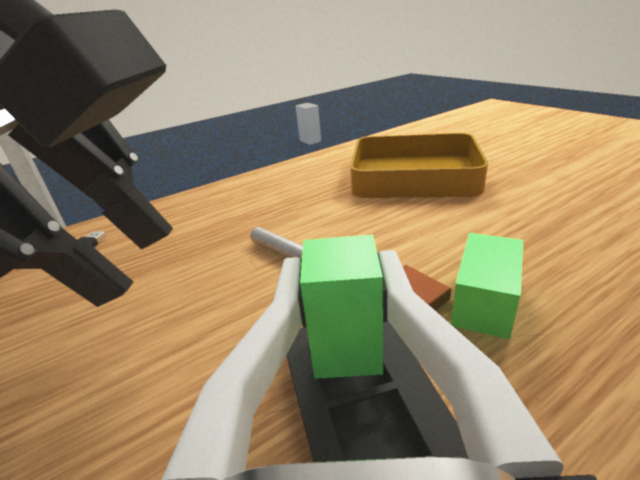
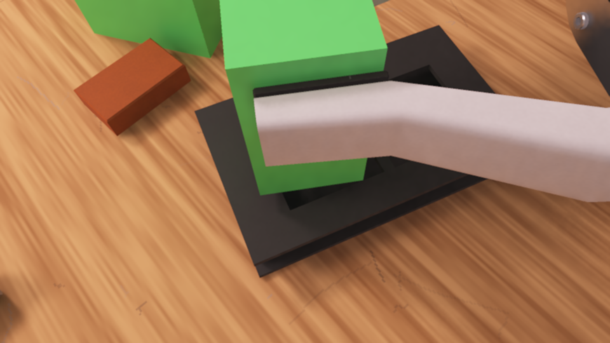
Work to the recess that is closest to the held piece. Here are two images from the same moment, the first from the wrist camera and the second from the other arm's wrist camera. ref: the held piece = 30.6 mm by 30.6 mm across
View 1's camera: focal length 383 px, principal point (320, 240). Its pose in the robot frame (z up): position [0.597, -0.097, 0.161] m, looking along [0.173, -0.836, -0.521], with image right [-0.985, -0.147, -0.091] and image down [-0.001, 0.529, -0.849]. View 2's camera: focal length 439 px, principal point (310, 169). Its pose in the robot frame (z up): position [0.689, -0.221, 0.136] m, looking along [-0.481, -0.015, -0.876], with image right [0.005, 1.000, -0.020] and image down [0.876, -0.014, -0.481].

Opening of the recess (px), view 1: (348, 363)
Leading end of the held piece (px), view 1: (346, 350)
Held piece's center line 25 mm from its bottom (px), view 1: (343, 310)
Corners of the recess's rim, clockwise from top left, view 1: (308, 348), (367, 332), (393, 381), (325, 401)
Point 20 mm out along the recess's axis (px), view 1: (346, 333)
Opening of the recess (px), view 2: (316, 150)
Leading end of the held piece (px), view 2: (304, 144)
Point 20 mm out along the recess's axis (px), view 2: (316, 113)
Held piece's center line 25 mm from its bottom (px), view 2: (301, 93)
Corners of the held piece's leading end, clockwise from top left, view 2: (250, 111), (343, 98), (363, 180), (260, 195)
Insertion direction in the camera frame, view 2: [0.02, 0.48, 0.88]
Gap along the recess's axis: 5.2 mm
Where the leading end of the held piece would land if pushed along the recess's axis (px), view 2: (304, 152)
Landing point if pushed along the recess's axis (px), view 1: (347, 357)

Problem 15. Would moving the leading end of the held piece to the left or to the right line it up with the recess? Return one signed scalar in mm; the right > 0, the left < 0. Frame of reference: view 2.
3.9

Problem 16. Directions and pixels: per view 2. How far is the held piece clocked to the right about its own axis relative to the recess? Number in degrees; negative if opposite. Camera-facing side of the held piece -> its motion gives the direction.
-15.0

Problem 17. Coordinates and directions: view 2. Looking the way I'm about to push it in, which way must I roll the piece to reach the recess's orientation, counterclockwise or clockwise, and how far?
Counterclockwise, 15.0°.

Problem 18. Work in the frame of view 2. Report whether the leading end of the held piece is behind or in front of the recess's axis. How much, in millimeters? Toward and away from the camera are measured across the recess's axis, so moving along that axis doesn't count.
0.9 mm in front
